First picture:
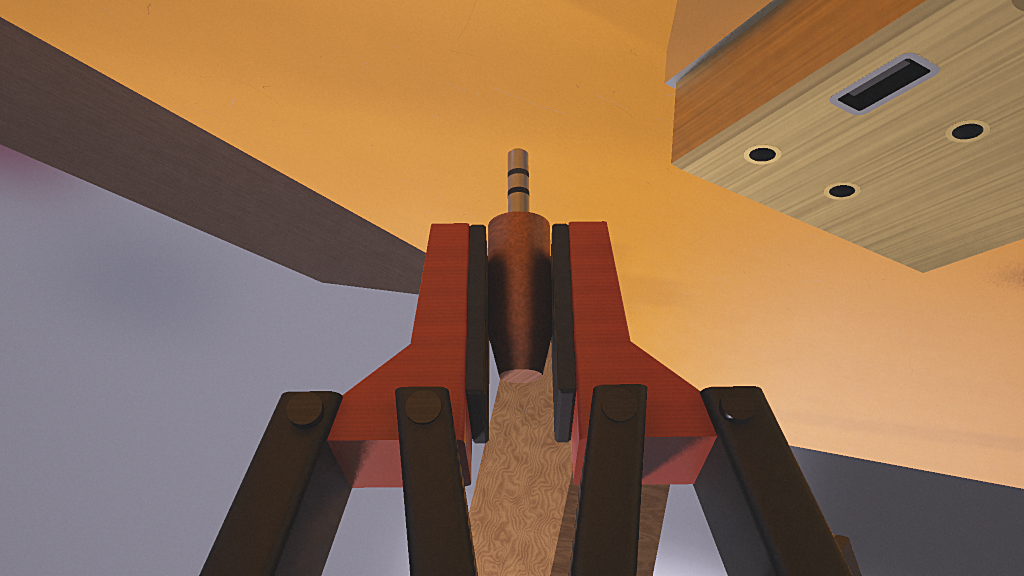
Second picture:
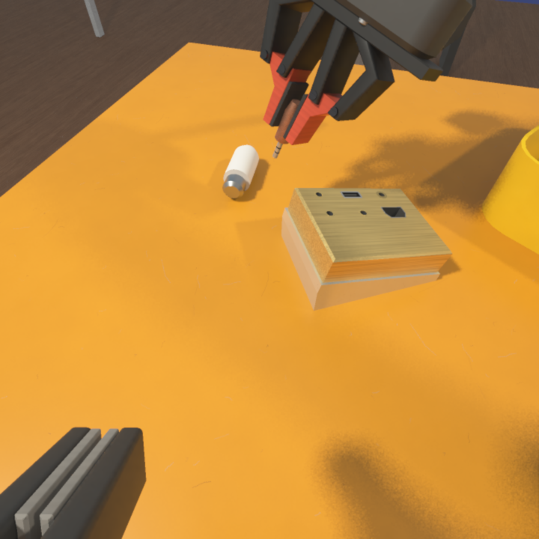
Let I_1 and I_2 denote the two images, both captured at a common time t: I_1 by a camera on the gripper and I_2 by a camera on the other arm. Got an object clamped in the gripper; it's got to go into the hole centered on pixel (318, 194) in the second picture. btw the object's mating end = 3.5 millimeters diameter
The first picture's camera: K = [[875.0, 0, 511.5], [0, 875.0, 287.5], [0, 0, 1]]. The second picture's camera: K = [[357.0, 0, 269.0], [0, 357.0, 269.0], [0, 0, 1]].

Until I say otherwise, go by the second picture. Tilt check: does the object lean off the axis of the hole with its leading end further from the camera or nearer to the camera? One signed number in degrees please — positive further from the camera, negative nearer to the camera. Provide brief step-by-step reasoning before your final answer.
If it were straight, the object would be seen about 61° from end-on
It's seen about 58° from end-on
Its rear end leans 61 - 58 = 3° nearer to the camera, so its leading end points further from the camera
=> 3
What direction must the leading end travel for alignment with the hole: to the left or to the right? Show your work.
Leading end at [274, 157], hole at [318, 194]
Gap along the axis ≈ 3.8 mm
Pushed straight in, it lands at [273, 162]
Its miss has a component of 53.1 px to the left
Scale that way ≈ 1.54 px/mm
Offset = 53.1 / 1.54 = 34.5 mm
=> Right
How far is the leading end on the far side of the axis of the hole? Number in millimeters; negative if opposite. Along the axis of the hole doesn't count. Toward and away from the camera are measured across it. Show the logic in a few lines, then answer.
The second picture: leading end at [274, 157], hole at [318, 194]
The first picture: leading end at [517, 152], hole at [762, 154]
Let g be the gap along the axis, d the offset away from the second picture's camera, and s the offset to the right in the second picture
s ≈ -34.5 mm
In the second picture it looks 12.4 mm out along the axis: 0.84 g + 0.53 d + 0.05 s = 12.4
In the first picture it looks -1.4 mm out along the axis: 0.85 g - 0.5 d - 0.16 s = -1.4
Solving: g = 3.9 mm, d = 20.5 mm
=> 20.5
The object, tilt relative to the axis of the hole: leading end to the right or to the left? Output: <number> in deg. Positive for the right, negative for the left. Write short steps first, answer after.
Leading end at [274, 157]
30 mm back along its center line: [291, 116]
If it were straight, that would be at [285, 113]
The difference has a component of 6.4 px to the right
At about 1.67 px/mm, that's 6.4 / 1.67 = 3.8 mm
Its rear end leans asin(3.8 / 30) = 7° that way, so its leading end points to the left
=> -7
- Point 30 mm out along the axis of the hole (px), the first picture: [759, 324]
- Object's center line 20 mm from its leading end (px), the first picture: [519, 260]
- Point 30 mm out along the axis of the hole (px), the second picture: [335, 151]
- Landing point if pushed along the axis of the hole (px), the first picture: [520, 132]
